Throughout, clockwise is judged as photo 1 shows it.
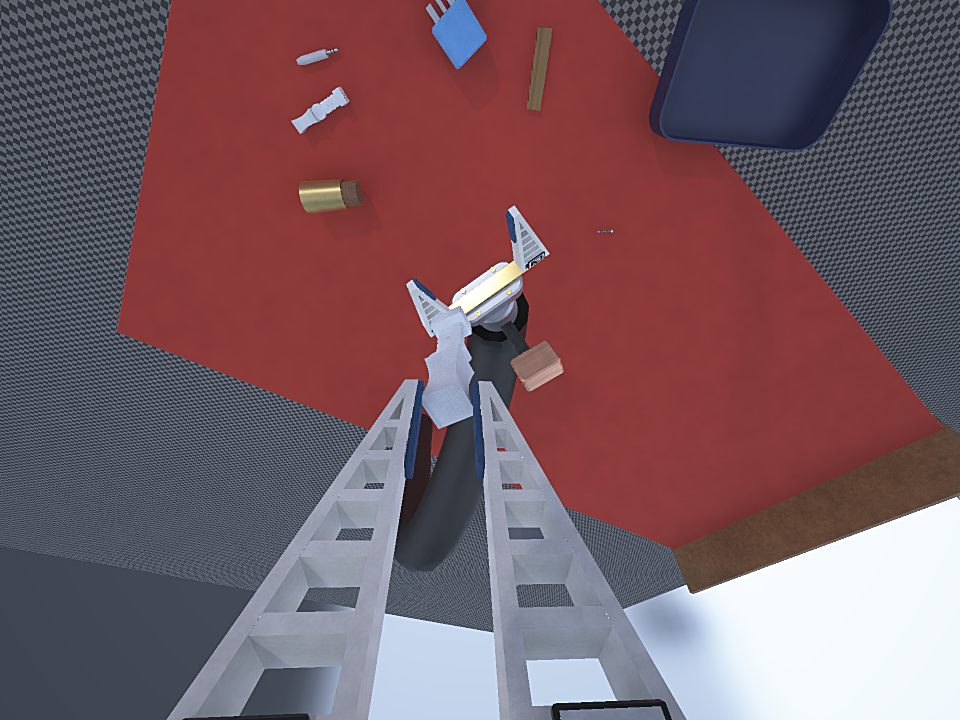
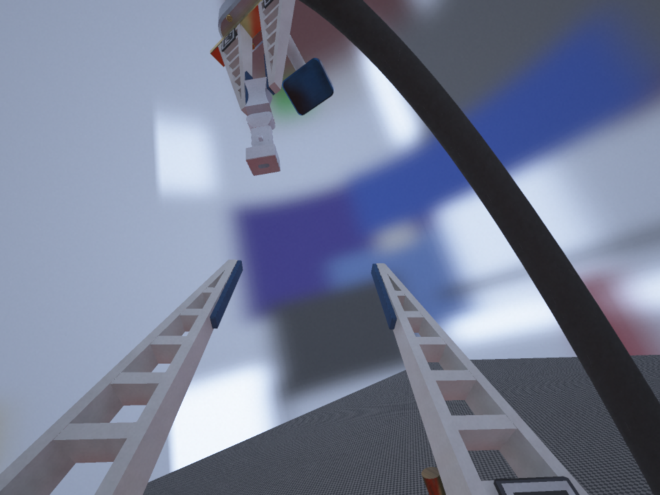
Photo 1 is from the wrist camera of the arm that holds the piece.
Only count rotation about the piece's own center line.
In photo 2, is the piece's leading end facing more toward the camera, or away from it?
toward
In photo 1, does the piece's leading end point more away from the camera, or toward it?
away
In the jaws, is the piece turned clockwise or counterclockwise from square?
counterclockwise
